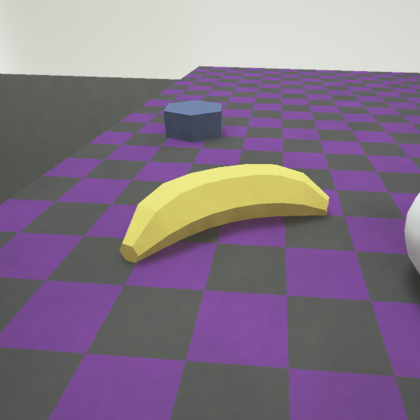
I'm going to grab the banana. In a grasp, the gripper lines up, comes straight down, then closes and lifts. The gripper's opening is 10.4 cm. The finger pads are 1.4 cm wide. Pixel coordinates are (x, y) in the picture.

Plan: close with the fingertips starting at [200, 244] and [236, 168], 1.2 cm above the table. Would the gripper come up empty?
No
